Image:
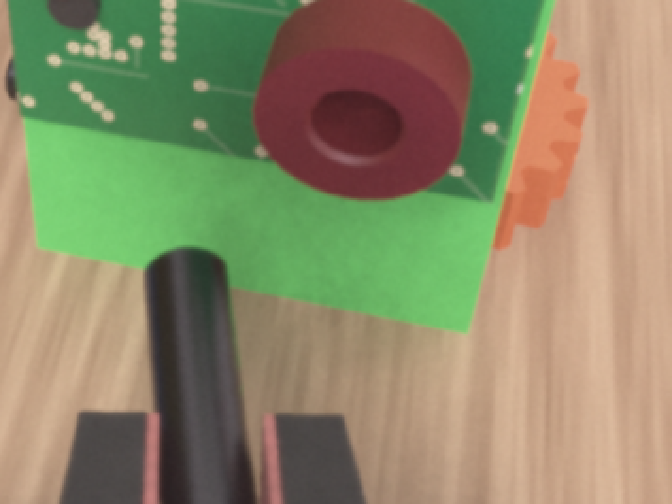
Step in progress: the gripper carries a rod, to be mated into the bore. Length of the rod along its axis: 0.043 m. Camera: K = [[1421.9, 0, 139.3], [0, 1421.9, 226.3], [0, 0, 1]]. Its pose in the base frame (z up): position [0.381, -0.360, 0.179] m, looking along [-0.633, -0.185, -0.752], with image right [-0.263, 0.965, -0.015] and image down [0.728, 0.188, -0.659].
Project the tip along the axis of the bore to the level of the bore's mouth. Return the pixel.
[241, 96]
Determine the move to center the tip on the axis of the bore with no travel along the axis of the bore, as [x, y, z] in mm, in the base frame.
[0.0, 14.0, -1.9]
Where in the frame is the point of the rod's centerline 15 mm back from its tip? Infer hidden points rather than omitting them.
[196, 381]
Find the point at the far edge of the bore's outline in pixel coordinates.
[344, 158]
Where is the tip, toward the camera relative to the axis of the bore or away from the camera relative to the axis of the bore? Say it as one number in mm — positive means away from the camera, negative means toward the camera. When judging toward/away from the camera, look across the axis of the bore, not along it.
0.0
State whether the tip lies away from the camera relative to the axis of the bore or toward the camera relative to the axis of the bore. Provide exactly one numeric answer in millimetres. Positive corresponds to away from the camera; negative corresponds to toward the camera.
0.0
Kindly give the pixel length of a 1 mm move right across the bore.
8.4
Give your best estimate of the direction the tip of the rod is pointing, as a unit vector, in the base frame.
[-0.95, -0.31, -0.03]
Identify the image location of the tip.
[185, 269]
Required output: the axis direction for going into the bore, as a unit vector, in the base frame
[-1.00, 0.00, 0.00]
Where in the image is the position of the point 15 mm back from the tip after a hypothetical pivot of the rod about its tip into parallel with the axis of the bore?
[149, 380]
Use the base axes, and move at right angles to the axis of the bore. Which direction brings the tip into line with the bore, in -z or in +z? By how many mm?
1.9 mm -z
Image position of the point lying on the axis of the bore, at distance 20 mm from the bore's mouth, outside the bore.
[324, 252]
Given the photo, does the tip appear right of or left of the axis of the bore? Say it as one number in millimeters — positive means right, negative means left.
-14.1
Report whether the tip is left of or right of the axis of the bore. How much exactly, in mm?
14.1 mm left
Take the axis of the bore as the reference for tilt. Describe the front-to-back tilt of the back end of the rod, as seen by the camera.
Leaning toward the camera
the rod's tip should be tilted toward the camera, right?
yes
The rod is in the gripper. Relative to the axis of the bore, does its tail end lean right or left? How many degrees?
18 degrees right
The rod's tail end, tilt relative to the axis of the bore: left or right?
Right
